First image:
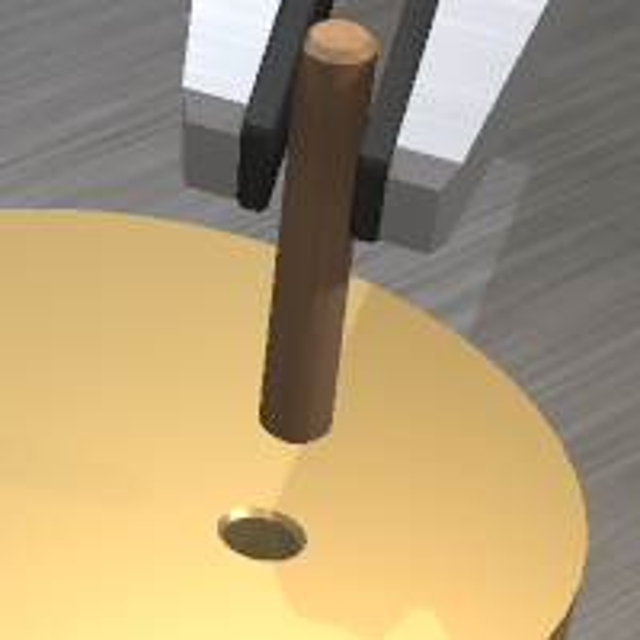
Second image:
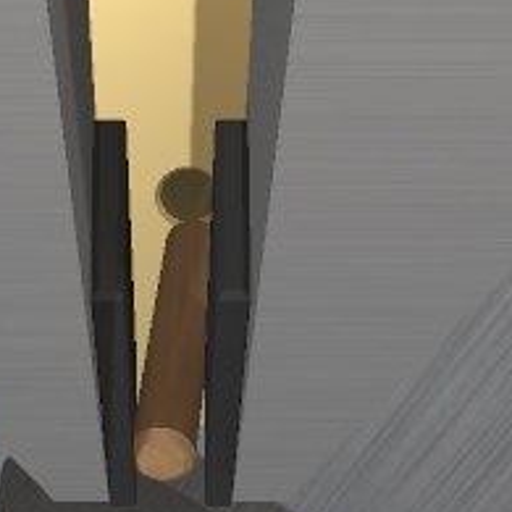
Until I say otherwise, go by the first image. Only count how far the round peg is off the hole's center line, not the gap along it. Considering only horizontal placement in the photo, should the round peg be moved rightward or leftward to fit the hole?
It should be moved leftward.

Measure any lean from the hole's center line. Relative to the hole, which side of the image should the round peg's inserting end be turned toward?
Left

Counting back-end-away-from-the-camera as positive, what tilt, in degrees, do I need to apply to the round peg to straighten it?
4 degrees

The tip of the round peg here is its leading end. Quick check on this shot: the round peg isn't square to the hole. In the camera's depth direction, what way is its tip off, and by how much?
Away from the camera, 4°
